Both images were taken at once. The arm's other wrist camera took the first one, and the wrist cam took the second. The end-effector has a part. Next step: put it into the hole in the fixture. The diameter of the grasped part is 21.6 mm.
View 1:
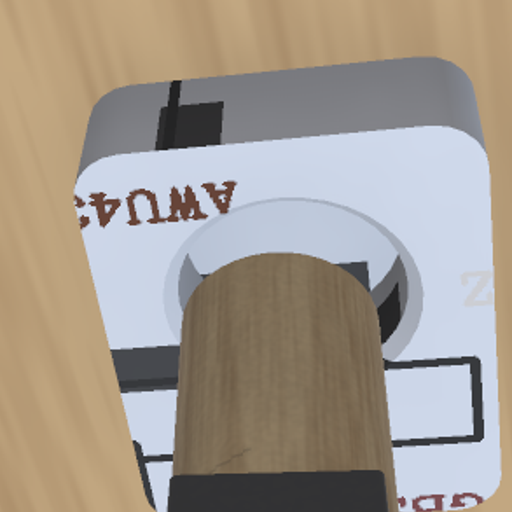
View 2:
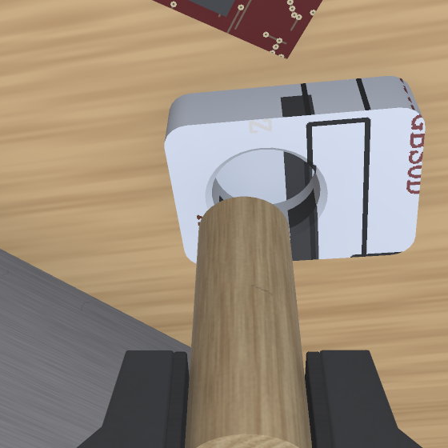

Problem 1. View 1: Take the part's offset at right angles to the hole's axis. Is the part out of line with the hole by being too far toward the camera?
Yes
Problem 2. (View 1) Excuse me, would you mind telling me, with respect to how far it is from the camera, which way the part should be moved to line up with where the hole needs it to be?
Farther from the camera
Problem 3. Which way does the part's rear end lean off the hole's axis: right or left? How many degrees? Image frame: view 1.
1° right
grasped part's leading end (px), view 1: (280, 329)
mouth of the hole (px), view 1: (292, 302)
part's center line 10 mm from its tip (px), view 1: (281, 393)
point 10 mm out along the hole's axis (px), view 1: (292, 359)
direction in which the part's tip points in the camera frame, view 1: [0.04, -0.58, 0.82]
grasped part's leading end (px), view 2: (243, 231)
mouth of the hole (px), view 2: (266, 197)
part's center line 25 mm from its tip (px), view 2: (245, 311)
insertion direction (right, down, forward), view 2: [0.04, -0.59, 0.80]
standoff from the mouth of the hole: 11.3 mm
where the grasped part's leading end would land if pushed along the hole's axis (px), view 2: (243, 201)
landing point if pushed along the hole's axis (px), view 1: (280, 264)
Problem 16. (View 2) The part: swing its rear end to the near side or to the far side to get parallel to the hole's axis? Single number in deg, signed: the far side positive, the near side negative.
1
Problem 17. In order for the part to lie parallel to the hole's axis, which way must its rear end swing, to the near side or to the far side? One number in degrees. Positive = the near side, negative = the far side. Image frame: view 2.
-1
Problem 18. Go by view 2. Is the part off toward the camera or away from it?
away
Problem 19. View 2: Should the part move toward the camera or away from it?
toward
